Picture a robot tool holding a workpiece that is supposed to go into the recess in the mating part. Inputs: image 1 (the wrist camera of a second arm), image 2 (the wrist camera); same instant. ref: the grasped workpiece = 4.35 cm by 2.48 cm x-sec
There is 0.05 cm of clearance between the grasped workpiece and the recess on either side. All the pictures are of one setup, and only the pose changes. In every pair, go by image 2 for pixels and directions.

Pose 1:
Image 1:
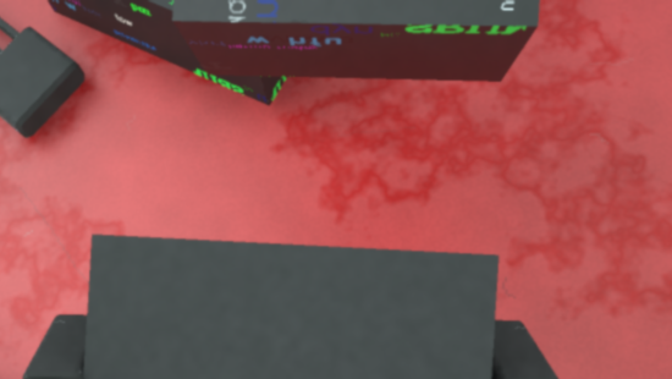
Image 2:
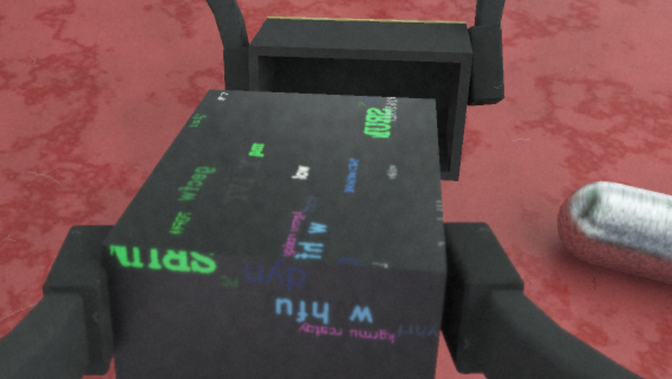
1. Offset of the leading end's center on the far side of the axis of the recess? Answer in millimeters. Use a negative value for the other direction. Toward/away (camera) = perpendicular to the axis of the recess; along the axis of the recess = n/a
-0.3

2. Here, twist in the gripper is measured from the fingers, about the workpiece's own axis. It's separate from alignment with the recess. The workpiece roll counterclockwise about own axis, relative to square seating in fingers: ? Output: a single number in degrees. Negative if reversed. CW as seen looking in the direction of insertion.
0

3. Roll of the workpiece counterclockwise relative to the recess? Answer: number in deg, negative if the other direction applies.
0

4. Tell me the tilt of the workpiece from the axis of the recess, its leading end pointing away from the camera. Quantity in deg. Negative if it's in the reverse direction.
0

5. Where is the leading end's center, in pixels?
[318, 153]

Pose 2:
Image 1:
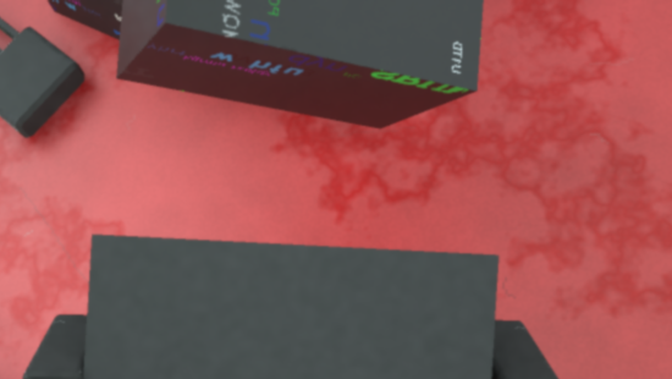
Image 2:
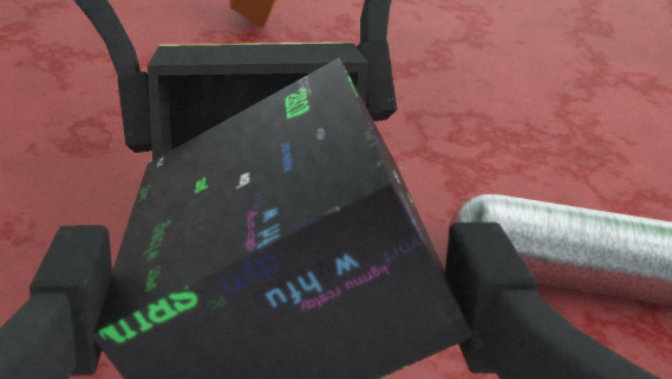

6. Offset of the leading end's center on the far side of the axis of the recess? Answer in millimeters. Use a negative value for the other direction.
+0.8

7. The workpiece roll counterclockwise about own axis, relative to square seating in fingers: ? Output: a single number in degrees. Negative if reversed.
+29

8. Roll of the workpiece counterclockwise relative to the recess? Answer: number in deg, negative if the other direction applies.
+29

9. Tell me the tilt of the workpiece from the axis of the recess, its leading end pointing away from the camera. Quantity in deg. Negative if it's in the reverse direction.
-3

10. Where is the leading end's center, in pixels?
[271, 163]

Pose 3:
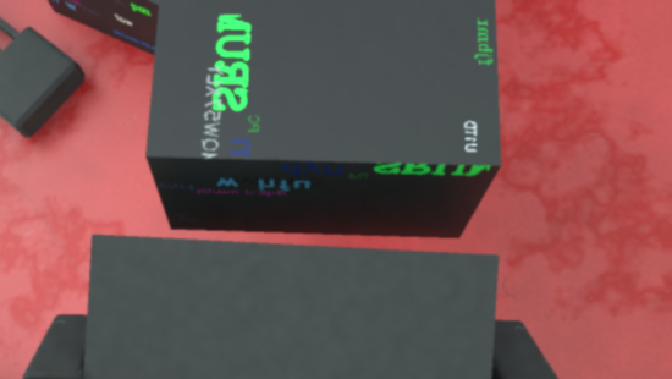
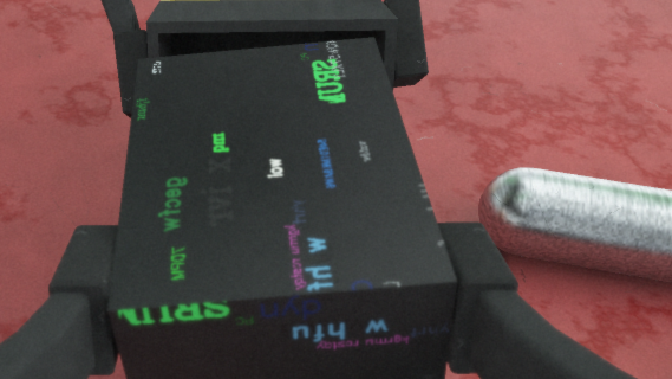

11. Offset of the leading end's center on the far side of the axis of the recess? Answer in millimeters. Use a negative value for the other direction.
-0.3

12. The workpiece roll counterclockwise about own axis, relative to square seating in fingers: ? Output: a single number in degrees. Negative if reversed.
+4

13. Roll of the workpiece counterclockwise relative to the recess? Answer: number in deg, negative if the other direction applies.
+4

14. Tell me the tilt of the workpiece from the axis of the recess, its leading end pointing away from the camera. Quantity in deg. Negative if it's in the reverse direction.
-17

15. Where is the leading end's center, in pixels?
[260, 105]

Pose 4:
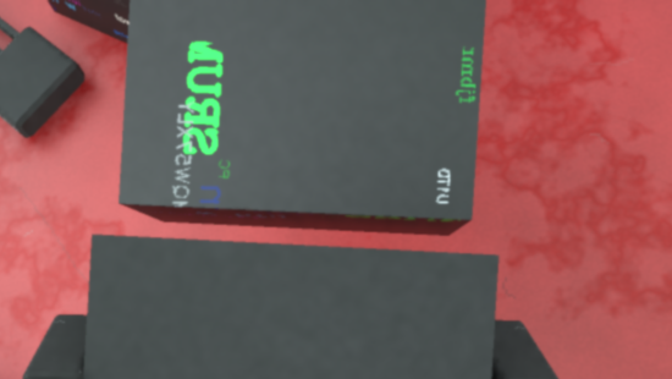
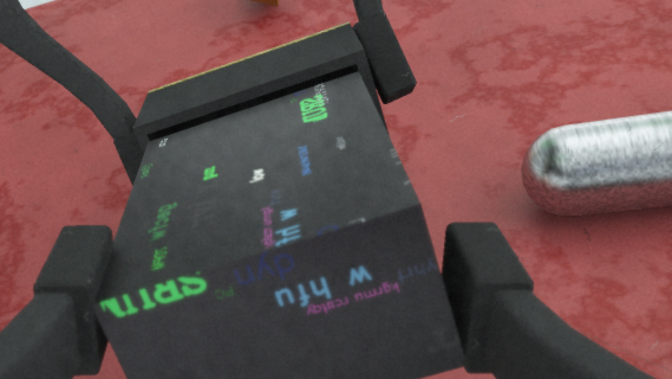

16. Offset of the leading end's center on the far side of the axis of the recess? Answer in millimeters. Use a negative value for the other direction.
-0.2

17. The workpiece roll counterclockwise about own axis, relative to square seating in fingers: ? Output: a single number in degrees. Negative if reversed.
+19

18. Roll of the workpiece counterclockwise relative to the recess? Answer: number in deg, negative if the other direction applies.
0

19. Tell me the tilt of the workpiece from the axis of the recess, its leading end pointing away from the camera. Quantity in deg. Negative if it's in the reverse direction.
0

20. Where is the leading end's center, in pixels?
[271, 163]

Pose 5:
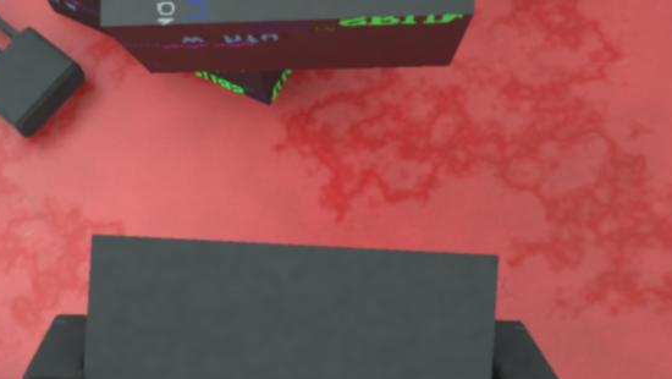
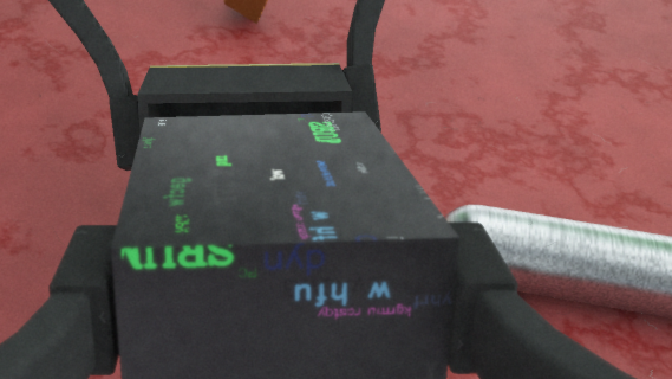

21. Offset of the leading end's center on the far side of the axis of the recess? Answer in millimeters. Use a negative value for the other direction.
-5.3

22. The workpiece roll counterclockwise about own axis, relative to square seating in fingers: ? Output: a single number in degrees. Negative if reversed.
0

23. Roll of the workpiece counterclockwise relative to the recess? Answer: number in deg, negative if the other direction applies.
0

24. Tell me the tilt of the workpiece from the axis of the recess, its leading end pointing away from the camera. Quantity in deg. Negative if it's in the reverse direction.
+2

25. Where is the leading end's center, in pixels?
[256, 174]
